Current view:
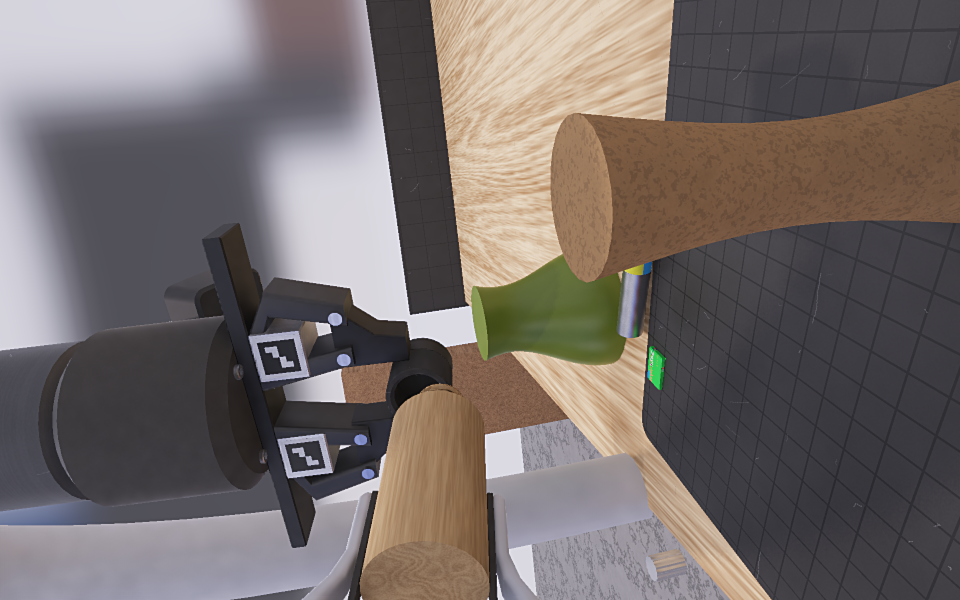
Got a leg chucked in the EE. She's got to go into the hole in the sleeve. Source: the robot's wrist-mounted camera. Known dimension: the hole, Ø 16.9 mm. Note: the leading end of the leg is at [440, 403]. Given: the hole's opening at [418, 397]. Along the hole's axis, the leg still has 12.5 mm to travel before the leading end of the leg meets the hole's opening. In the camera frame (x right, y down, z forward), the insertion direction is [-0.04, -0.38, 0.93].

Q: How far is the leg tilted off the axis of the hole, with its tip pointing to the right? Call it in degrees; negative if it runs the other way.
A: 1
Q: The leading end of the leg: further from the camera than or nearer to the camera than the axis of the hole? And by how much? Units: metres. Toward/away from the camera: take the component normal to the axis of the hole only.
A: 0.0063 m nearer
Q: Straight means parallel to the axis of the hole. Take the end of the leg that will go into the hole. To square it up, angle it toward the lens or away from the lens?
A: Away from the lens
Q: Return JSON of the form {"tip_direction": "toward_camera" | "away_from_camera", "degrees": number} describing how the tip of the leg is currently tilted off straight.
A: {"tip_direction": "toward_camera", "degrees": 2}
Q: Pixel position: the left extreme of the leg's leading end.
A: [417, 401]
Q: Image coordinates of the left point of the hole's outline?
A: [393, 395]
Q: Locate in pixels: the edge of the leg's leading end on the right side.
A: [463, 405]
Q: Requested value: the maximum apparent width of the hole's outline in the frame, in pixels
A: 50
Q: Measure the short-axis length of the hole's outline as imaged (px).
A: 42
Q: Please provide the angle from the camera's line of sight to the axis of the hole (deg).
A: 32
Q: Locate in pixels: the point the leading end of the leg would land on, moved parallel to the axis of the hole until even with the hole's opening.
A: [441, 383]
